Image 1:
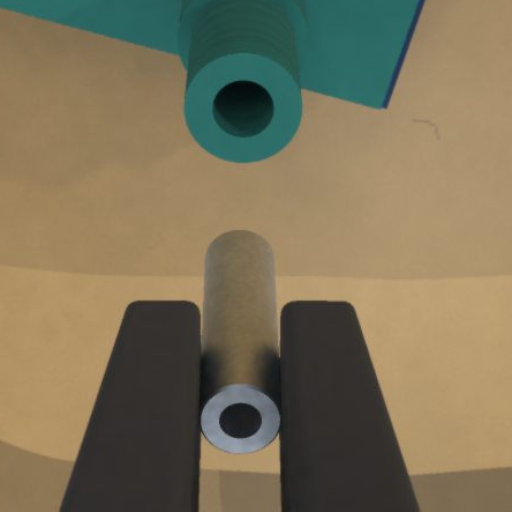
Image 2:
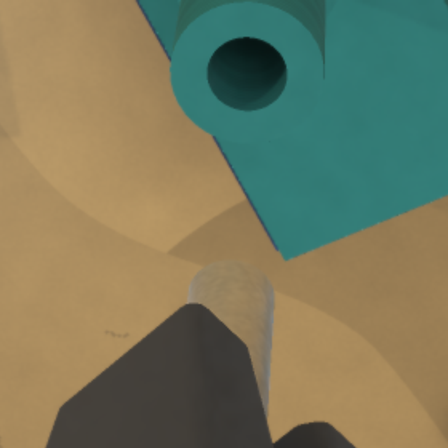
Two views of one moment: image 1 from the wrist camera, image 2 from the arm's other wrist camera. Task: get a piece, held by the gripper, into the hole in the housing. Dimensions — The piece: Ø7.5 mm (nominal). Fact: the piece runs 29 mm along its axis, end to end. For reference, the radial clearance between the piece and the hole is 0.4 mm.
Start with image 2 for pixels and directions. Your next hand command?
It's lined up and straight, so slide it straight in.
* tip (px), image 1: (239, 260)
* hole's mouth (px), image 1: (243, 109)
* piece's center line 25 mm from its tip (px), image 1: (240, 392)
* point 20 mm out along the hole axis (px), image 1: (243, 172)
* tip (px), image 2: (231, 297)
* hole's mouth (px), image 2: (247, 74)
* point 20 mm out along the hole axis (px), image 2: (238, 168)
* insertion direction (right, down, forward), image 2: [0.04, -0.60, 0.80]
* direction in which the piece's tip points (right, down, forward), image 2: [0.04, -0.60, 0.80]
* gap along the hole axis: 42 mm
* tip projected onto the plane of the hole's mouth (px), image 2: (250, 76)
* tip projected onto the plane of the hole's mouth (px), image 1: (240, 109)
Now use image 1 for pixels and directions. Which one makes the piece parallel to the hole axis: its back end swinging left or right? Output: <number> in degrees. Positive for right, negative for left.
0
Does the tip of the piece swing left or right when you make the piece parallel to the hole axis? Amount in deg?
0°
